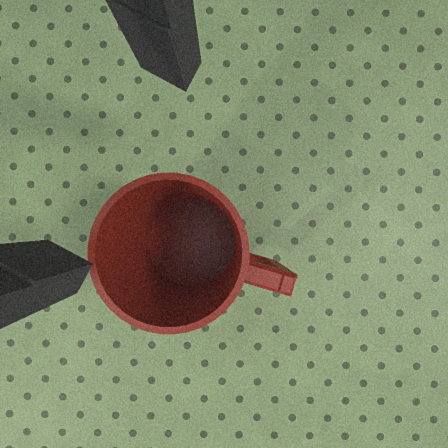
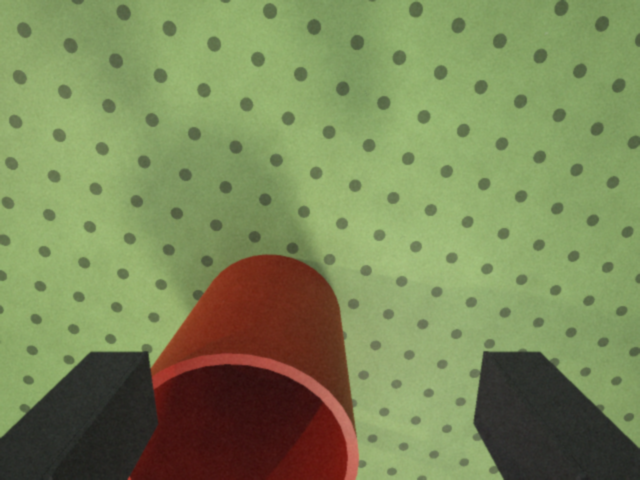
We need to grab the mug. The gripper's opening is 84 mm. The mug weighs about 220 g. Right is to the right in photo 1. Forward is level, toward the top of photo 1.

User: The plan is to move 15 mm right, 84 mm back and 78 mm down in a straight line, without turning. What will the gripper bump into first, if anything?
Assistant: The mug
